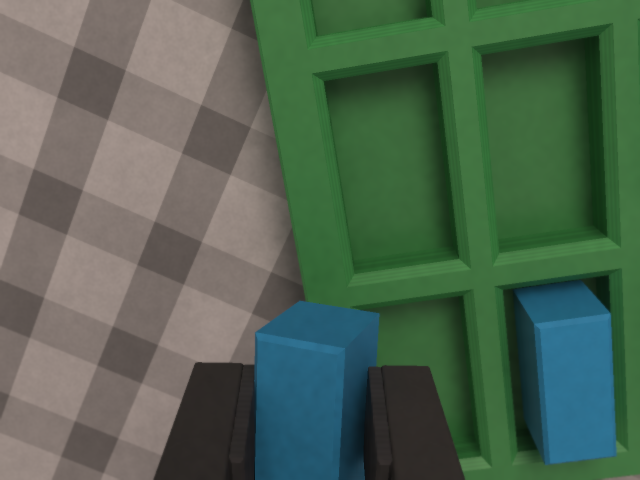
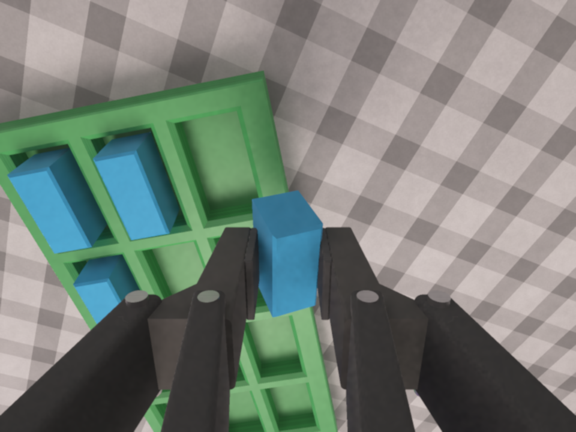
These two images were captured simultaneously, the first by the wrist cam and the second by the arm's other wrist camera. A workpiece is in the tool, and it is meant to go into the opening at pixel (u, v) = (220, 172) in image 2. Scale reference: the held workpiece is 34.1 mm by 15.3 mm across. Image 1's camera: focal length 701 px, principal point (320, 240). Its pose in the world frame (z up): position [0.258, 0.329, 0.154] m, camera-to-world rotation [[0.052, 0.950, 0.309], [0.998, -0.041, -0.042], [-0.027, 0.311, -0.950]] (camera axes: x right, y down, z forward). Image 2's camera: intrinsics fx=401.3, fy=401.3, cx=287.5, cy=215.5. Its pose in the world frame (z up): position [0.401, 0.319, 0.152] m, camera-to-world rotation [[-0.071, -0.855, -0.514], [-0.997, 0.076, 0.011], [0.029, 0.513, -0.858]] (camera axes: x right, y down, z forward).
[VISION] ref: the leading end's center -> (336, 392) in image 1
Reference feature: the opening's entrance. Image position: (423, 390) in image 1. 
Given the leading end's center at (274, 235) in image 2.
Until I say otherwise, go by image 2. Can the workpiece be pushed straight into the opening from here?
No. Swing the workpiece's back end 20° to the left and 2° toward the viewer, pivoting on its leading end. Turn it 11° anticlockwise, as seen from its back end. Shift the workpiece 2.2 cm to the left and 0.9 cm toward the viewer. Then slide it straight in.

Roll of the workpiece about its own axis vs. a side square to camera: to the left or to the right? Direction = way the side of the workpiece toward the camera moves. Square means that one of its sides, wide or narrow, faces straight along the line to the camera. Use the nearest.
right
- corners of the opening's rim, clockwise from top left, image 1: (360, 313), (464, 299), (482, 461), (386, 473)
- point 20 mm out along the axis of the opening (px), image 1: (435, 442)
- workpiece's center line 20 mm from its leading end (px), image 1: (294, 440)
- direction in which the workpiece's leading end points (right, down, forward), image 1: [0.36, -0.19, 0.91]
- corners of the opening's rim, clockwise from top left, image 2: (173, 124), (236, 112), (262, 214), (206, 223)
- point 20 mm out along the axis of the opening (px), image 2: (213, 197)
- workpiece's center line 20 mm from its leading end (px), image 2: (296, 274)
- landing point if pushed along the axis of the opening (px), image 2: (274, 201)
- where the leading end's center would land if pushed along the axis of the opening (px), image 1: (336, 336)

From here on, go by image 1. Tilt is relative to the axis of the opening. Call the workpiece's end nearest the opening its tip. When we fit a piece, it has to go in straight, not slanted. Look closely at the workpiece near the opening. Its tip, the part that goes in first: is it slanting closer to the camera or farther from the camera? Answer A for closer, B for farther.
B

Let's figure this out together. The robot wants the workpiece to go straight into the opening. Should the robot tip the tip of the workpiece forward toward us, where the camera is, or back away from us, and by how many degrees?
Forward toward us, 9 degrees.
